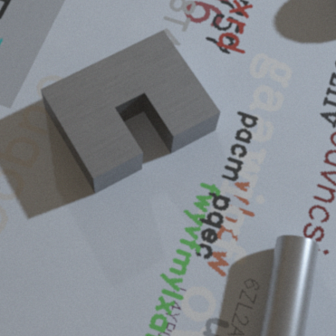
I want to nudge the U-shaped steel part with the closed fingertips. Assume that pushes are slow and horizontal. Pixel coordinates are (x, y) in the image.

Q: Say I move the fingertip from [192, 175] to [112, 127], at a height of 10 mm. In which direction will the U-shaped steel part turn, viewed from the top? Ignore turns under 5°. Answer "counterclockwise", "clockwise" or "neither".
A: clockwise
